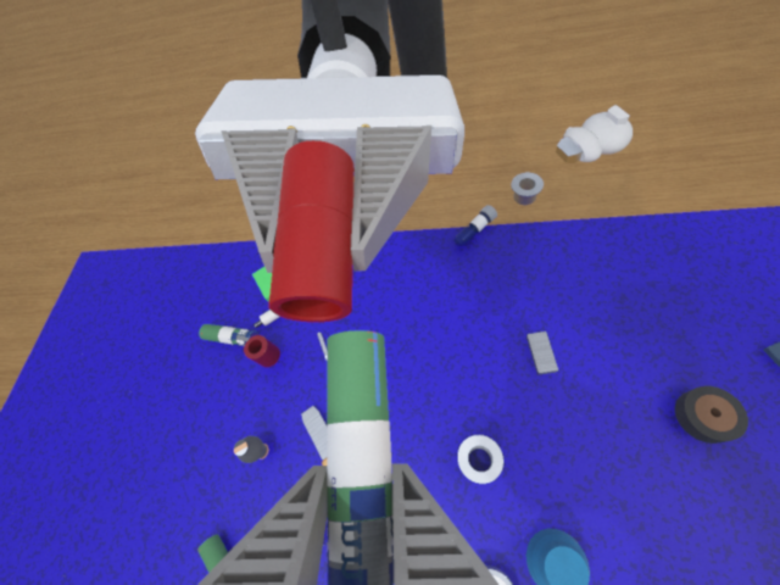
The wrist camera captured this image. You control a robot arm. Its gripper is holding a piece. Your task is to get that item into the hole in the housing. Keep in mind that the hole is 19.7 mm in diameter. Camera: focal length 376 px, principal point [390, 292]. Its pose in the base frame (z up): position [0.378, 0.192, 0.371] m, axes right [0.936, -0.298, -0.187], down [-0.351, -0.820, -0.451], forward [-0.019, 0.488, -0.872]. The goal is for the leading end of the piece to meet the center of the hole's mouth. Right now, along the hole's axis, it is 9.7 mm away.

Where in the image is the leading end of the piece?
[355, 338]
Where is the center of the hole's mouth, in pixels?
[311, 310]
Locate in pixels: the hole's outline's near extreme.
[309, 299]
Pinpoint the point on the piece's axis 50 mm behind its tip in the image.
[361, 515]
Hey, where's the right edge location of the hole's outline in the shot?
[340, 311]
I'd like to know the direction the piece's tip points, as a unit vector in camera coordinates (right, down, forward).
[-0.06, -0.92, 0.38]
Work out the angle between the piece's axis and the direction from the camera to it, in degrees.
75°
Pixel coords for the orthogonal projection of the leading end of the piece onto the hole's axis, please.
[309, 339]
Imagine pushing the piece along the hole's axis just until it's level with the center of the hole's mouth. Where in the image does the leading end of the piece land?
[356, 309]
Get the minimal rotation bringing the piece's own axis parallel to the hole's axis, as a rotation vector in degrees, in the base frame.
[0, 0, -2]
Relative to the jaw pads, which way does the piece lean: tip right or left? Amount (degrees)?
Left, 2°
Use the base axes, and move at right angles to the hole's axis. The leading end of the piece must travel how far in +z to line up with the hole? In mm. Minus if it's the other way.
2.8
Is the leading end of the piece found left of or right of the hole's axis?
Right
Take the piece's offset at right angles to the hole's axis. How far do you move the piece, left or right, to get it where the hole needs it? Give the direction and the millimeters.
14.8 mm left
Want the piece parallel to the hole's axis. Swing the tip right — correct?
Yes
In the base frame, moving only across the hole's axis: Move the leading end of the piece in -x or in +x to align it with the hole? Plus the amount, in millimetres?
-x, 14.1 mm
